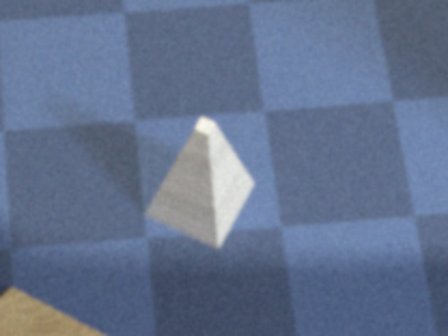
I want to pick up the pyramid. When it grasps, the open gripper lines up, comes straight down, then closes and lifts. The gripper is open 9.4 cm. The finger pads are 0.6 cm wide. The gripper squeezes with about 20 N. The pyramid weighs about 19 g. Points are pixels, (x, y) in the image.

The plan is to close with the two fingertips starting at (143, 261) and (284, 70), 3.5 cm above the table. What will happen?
It's held firmly, and lifts cleanly.
